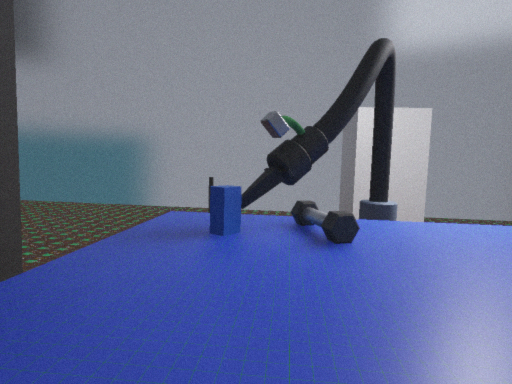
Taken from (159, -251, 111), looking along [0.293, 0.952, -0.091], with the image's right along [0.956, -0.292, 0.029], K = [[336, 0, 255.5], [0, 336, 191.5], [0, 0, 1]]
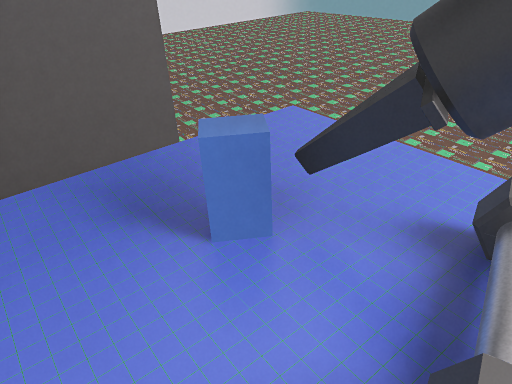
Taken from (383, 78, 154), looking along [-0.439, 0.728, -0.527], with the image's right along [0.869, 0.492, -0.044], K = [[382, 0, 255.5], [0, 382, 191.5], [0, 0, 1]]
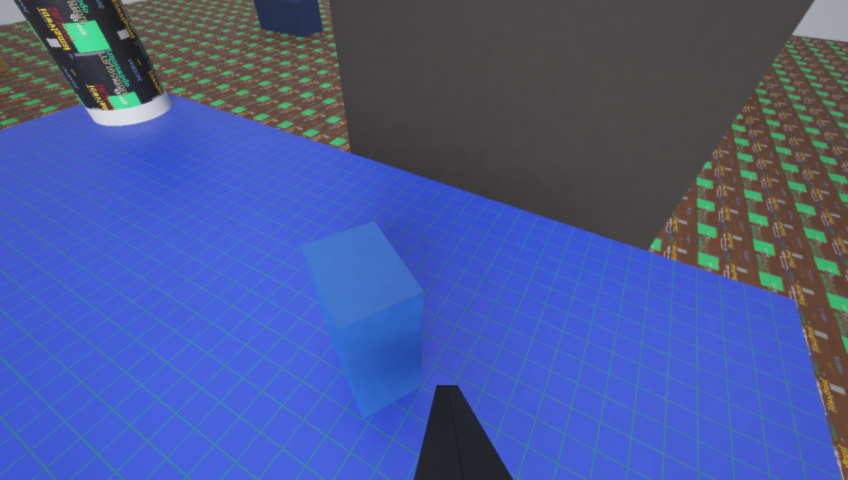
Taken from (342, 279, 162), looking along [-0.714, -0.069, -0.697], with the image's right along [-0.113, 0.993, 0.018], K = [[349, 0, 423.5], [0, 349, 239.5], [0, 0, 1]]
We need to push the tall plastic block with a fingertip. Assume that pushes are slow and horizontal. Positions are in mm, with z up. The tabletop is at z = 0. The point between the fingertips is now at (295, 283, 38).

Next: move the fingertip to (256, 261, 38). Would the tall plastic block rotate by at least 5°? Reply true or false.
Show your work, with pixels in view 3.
The push goes from (446, 406) to (400, 304).
In view 3, it goes mostly up.
The center of mass is at (368, 325).
The push's line passes right of the center of mass.
Pushing up, right of the center of mass, turns it counterclockwise.
Answer: true
